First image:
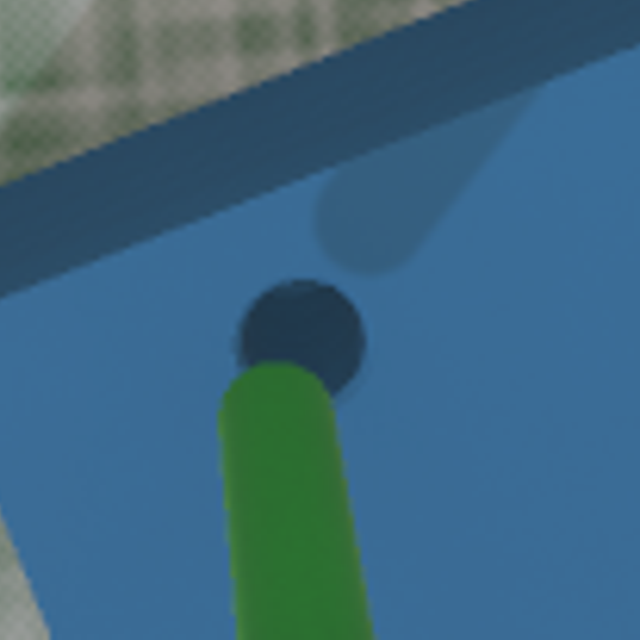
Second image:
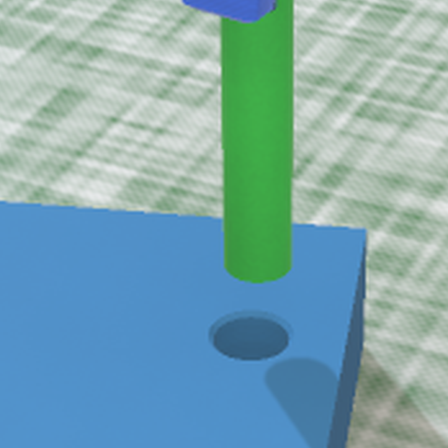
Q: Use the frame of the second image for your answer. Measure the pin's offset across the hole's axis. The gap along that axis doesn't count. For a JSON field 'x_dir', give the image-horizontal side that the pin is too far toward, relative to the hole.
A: right
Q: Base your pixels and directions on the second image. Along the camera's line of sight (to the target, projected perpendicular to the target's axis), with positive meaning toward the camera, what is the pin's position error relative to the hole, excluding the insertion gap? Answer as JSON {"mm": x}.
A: {"mm": -2.9}
